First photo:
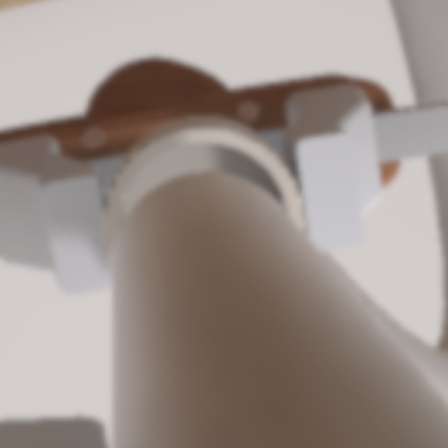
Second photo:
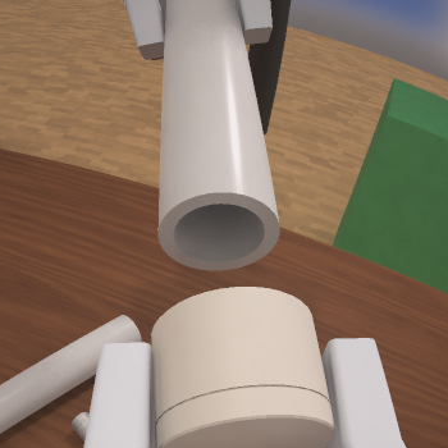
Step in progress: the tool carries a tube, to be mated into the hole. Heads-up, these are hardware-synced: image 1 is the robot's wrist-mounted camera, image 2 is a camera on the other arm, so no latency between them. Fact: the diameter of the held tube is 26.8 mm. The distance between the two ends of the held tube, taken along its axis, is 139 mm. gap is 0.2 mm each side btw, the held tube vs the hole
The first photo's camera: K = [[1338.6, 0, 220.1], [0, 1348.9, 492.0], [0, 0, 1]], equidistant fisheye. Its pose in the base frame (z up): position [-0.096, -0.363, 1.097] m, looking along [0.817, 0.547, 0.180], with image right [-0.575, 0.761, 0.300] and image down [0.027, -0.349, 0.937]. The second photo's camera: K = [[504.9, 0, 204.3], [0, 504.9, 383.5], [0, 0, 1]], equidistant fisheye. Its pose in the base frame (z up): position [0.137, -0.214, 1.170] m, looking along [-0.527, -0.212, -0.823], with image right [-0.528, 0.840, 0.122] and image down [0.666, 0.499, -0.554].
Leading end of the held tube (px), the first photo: [207, 266]
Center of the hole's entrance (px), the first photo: [204, 227]
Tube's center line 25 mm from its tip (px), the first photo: [221, 303]
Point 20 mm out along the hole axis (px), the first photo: [206, 249]
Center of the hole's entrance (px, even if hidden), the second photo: [232, 332]
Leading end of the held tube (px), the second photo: [219, 235]
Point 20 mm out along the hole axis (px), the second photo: [221, 253]
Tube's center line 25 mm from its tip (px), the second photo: [213, 160]
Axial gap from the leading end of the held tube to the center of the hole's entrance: 23.9 mm
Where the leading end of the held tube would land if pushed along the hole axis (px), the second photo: [232, 327]
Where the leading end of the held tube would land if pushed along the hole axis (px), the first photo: [205, 238]

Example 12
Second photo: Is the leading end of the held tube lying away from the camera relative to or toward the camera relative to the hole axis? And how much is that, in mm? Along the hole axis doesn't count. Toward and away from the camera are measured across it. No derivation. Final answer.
Toward, 1.7 mm

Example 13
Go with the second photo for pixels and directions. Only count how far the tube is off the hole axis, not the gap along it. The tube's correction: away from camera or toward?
Away from the camera.

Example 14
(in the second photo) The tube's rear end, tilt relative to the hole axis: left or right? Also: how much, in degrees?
Right, 3°

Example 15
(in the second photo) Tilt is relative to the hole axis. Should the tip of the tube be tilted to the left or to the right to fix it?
The tip should be tilted to the right.

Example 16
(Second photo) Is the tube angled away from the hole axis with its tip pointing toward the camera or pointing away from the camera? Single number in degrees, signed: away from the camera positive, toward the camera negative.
0

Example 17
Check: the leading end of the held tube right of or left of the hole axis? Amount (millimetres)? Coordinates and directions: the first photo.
Right, 0.1 mm

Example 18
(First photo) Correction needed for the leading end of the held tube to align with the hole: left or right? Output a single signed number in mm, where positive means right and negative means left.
-0.1
